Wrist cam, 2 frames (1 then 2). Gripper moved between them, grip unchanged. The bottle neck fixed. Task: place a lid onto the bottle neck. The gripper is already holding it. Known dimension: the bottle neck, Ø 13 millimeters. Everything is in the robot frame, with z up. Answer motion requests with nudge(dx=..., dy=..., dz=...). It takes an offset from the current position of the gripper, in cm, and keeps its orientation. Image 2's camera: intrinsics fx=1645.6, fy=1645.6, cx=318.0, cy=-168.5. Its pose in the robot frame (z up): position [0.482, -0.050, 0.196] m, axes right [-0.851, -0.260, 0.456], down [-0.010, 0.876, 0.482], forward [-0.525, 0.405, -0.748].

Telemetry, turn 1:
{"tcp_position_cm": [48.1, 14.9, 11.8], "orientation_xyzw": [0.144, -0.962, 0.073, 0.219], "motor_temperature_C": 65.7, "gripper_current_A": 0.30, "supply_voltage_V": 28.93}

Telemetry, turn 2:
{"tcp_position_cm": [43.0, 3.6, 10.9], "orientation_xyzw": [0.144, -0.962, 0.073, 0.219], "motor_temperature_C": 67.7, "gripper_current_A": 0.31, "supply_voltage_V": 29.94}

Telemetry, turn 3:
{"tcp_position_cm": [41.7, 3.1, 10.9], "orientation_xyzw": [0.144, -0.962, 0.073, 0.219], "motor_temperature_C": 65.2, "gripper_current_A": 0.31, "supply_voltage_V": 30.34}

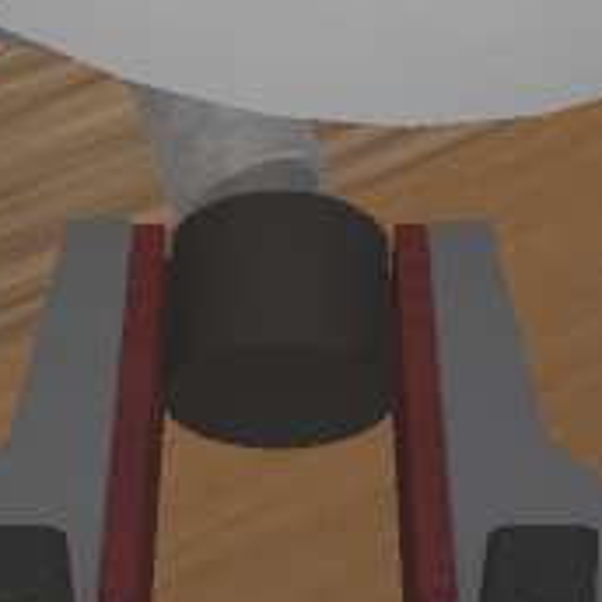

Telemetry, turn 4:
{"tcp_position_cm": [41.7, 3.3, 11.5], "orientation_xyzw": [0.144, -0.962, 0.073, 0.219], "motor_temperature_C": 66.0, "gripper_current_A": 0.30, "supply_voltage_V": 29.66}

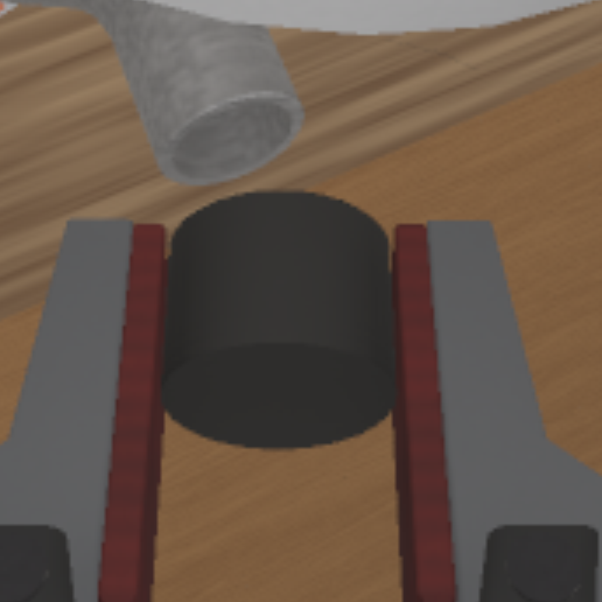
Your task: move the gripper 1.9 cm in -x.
nudge(dx=-1.9, dy=0.0, dz=0.0)

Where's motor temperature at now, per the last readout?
66.0 C
